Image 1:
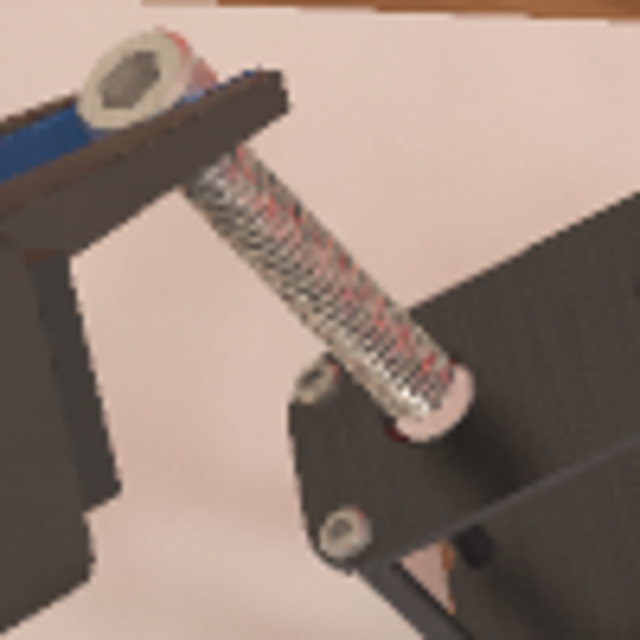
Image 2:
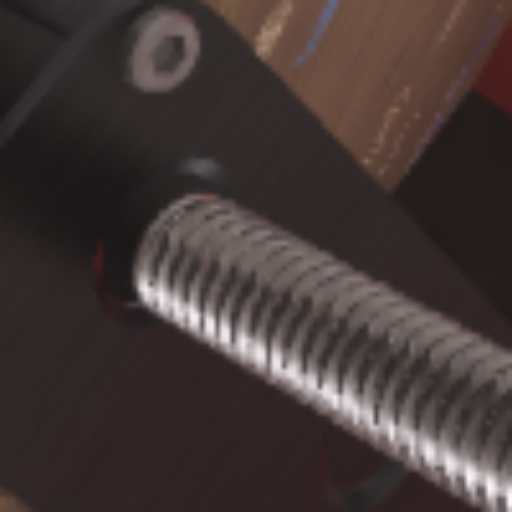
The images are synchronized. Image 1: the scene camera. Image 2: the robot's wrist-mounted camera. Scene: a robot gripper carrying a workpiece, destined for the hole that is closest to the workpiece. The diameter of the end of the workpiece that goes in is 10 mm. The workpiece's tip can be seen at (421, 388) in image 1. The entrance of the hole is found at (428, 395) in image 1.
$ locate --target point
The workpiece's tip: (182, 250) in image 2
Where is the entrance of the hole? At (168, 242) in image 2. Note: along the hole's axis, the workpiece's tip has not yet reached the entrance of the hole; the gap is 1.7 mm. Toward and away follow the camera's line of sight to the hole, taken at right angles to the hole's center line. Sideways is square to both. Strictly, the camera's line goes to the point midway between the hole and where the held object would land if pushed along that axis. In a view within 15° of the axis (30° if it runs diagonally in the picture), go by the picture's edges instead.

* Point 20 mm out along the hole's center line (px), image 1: (345, 308)
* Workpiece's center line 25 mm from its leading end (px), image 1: (316, 278)
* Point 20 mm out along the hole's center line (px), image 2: (334, 337)
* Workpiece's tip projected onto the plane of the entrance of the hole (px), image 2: (168, 242)
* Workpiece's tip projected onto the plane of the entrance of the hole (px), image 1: (428, 395)
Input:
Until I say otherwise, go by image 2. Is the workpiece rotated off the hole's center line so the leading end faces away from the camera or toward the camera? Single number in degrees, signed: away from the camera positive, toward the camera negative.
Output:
0
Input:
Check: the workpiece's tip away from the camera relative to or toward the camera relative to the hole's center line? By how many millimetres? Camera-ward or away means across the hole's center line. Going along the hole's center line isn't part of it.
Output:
0.0 mm
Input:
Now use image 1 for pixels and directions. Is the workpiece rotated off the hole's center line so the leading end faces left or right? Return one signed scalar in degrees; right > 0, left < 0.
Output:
0
